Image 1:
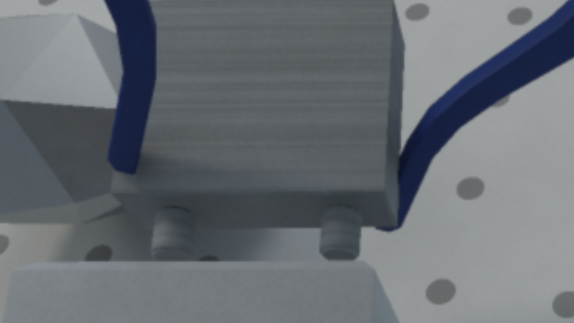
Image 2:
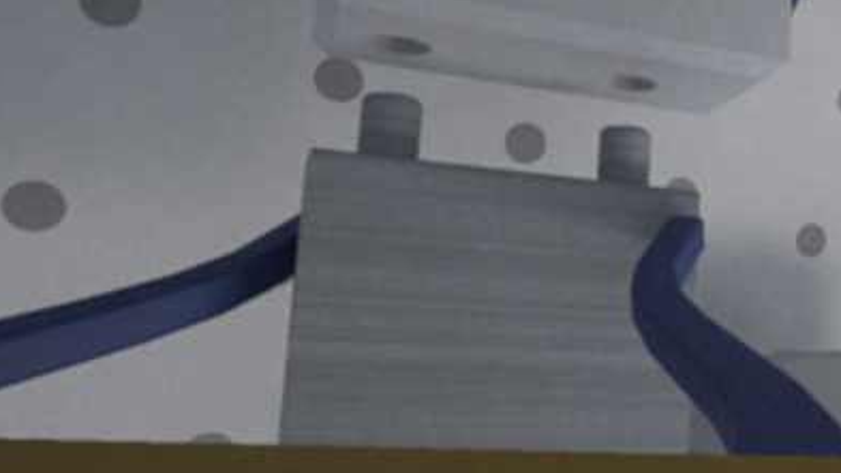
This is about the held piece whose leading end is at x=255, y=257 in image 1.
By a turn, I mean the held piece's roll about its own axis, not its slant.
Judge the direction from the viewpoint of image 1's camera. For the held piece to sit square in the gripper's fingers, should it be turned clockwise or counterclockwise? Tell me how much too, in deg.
clockwise, 30 degrees

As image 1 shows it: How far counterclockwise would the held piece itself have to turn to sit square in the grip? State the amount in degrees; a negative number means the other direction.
-30

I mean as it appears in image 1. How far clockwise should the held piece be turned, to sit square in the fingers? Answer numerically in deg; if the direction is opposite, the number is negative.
30

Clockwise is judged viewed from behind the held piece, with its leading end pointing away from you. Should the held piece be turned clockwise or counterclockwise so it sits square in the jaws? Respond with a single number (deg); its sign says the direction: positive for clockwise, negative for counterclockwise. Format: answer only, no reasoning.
-30
